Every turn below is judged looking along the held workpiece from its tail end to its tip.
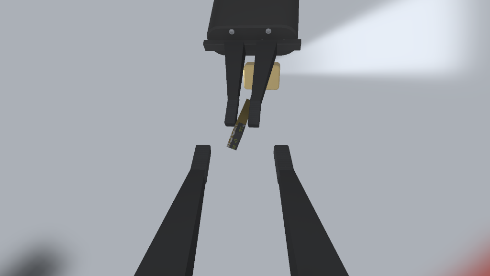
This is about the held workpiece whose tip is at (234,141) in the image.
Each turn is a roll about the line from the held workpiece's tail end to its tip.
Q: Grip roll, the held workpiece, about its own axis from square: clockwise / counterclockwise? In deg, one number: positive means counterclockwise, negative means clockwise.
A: 21
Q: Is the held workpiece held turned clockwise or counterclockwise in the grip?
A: Counterclockwise
